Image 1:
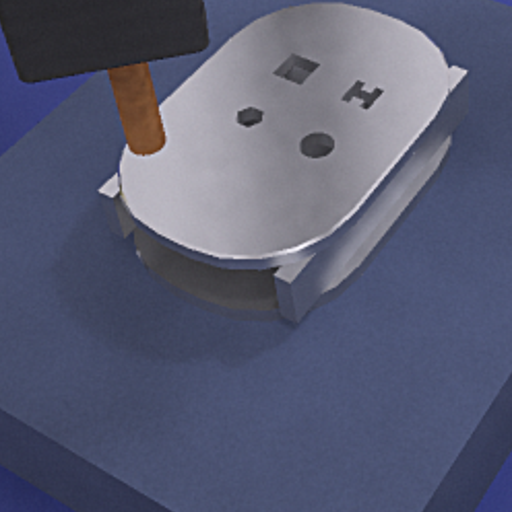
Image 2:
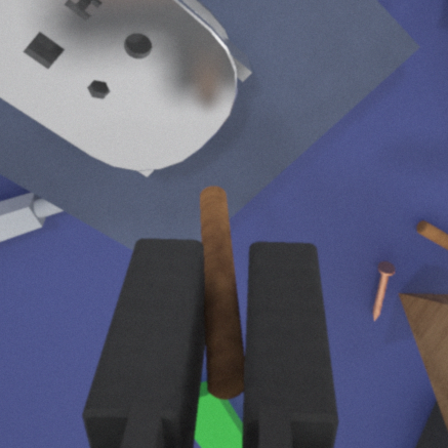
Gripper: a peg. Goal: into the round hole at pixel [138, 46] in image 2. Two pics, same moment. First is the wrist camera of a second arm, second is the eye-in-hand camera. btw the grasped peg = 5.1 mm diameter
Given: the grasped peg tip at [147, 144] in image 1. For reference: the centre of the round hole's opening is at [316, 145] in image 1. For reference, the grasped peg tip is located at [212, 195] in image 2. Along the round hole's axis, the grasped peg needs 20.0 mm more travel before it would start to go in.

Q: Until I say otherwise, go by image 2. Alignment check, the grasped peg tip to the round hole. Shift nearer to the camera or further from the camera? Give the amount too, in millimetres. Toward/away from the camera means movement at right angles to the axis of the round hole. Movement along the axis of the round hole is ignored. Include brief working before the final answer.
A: Image 2: tip at [212, 195], round hole at [138, 46]
Image 1: tip at [147, 144], round hole at [316, 145]
Let g be the gap along the axis, d the offset away from image 2's camera, and s the offset to the right in image 2
s ≈ 16.8 mm
In image 2 it looks 23.6 mm out along the axis: 0.37 g + 0.91 d - 0.2 s = 23.6
In image 1 it looks 3.1 mm out along the axis: 0.71 g + 0.04 d - 0.71 s = 3.1
Solving: g = 20.0 mm, d = 21.5 mm
=> 21.5 mm nearer
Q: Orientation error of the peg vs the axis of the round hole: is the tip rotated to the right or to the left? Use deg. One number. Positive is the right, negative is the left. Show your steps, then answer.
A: Tip at [212, 195]
30 mm back along its center line: [222, 326]
If it were straight, that would be at [219, 326]
The difference has a component of 3.0 px to the right
At about 7.08 px/mm, that's 3.0 / 7.08 = 0.4 mm
Its rear end leans asin(0.4 / 30) = 1° that way, so its tip points to the left
=> -1
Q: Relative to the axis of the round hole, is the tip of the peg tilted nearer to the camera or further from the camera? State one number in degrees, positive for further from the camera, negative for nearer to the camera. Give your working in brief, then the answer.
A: Tip at [212, 195]
30 mm back along its center line: [222, 326]
If it were straight, that would be at [219, 326]
The difference has a component of 0.5 px nearer to the camera
At about 4.95 px/mm, that's 0.5 / 4.95 = 0.1 mm
Its rear end leans asin(0.1 / 30) = 0° that way
=> 0
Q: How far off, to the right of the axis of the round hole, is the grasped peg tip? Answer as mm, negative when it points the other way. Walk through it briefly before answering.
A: Tip at [212, 195], round hole at [138, 46]
Gap along the axis ≈ 20.0 mm
Pushed straight in, it lands at [210, 141]
Its miss has a component of 78.6 px to the right
Scale that way ≈ 4.68 px/mm
Offset = 78.6 / 4.68 = 16.8 mm
=> 16.8
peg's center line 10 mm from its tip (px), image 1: [133, 91]
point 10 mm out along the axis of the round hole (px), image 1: [310, 98]
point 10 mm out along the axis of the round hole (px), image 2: [132, 65]
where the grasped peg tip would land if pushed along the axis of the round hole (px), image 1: [172, 240]
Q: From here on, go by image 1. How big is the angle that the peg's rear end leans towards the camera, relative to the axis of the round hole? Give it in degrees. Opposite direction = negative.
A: 1
